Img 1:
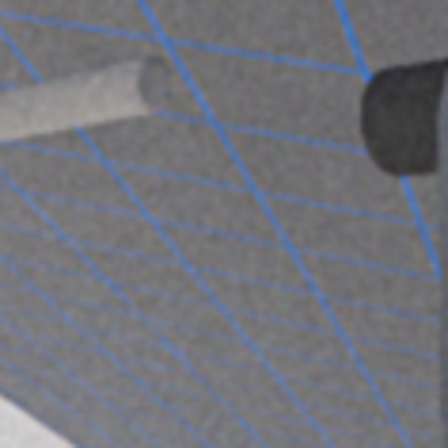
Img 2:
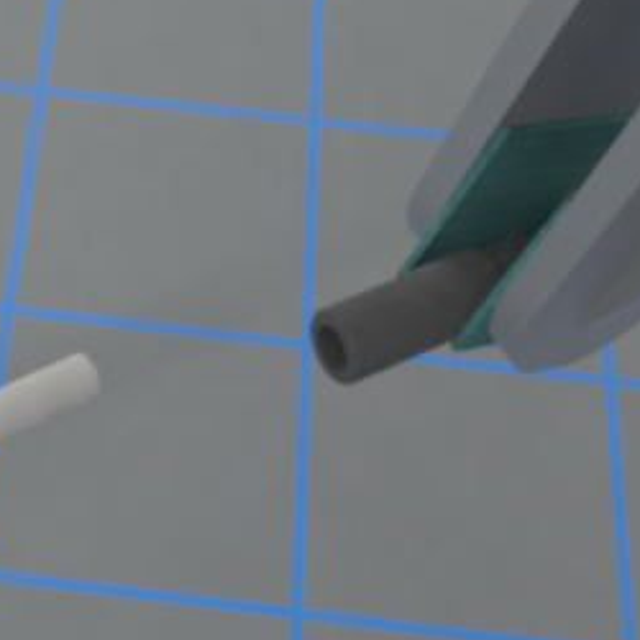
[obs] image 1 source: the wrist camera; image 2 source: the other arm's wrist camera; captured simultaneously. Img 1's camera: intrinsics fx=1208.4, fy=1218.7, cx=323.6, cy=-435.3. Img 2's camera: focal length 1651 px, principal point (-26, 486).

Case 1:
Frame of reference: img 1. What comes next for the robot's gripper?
Shift the gripped piece 7.1 mm up in the image and 8.6 mm closer to the camera. Then push it straight on.
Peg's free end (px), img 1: (154, 84)
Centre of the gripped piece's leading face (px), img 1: (392, 121)
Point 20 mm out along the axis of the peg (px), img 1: (276, 58)
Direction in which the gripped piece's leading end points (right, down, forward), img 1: [-0.69, 0.37, 0.62]
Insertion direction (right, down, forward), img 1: [-0.66, 0.39, 0.64]
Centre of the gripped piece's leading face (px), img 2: (332, 348)
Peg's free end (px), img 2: (90, 373)
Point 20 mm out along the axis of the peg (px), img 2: (237, 306)
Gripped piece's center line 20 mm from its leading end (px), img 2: (475, 287)
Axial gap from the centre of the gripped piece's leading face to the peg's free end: 25.4 mm
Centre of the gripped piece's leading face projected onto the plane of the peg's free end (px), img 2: (143, 437)
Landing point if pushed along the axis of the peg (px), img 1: (227, 145)
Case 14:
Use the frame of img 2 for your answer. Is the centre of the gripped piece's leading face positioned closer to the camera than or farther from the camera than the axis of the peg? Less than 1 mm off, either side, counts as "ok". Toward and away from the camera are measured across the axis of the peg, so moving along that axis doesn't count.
Closer
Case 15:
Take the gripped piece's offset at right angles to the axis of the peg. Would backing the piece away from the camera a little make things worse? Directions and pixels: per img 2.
No
